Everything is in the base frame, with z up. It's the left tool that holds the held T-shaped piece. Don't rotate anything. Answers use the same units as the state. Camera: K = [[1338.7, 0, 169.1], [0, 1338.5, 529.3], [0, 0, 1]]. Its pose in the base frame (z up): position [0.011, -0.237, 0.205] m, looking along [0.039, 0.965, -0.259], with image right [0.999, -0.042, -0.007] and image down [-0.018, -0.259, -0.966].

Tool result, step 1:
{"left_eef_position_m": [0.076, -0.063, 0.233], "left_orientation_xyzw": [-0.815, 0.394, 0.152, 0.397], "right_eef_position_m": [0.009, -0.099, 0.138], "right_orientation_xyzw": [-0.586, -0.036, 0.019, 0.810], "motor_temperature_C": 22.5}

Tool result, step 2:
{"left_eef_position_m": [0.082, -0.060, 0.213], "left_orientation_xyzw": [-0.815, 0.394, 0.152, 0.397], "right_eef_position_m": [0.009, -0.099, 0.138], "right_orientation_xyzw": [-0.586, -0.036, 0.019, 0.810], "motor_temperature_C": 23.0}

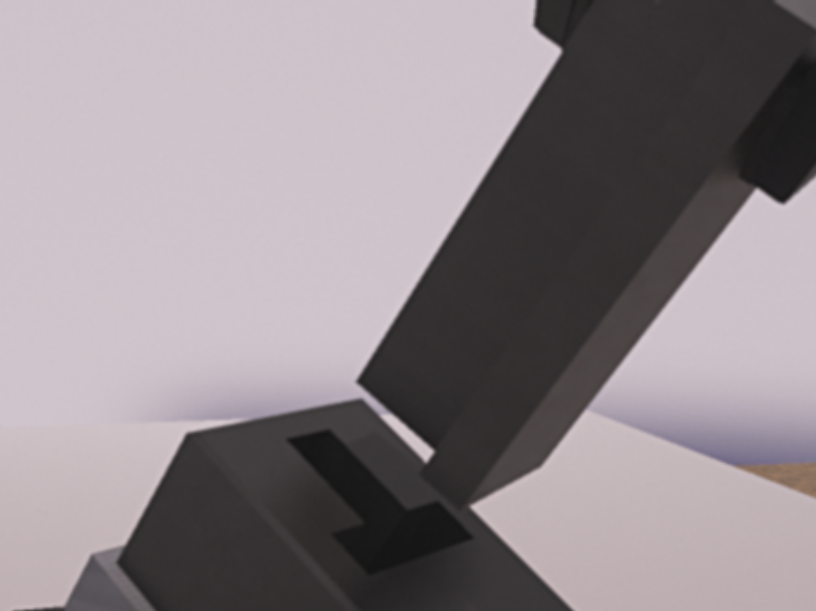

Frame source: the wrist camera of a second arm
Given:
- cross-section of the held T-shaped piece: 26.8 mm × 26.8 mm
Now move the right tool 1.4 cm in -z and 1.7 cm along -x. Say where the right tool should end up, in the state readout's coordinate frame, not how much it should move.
[-0.008, -0.099, 0.124]
